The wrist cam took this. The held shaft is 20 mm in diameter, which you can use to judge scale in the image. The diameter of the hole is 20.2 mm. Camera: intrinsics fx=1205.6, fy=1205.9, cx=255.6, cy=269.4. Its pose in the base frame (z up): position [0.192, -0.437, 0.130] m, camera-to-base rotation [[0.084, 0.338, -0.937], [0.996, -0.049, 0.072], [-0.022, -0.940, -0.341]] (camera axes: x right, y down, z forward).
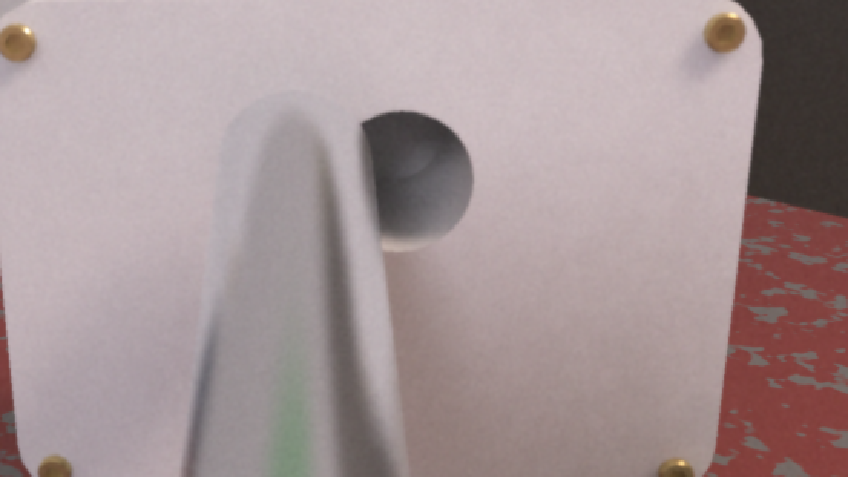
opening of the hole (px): (400, 182)
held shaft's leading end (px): (294, 161)
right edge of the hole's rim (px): (473, 175)
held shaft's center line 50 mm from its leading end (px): (294, 396)
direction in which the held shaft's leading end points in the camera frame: [0.03, -0.53, 0.85]
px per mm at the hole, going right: 7.3
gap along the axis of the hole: 8 mm
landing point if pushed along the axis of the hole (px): (295, 146)
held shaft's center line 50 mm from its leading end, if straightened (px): (284, 301)
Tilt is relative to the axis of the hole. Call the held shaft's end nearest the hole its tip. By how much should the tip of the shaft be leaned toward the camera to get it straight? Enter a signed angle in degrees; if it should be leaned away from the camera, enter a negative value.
-12°
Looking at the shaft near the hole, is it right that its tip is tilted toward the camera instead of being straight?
Yes
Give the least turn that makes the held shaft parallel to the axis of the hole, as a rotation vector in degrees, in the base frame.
[-2, -12, -1]
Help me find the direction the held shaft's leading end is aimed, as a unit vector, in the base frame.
[-0.97, 0.11, 0.21]
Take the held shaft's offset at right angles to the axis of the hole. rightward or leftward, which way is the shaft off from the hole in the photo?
leftward
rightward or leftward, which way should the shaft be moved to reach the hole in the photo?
rightward
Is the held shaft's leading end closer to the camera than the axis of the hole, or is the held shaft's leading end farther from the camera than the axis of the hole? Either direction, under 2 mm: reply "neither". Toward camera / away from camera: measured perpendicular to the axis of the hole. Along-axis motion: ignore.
closer
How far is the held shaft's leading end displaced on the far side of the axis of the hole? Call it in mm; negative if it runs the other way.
-7
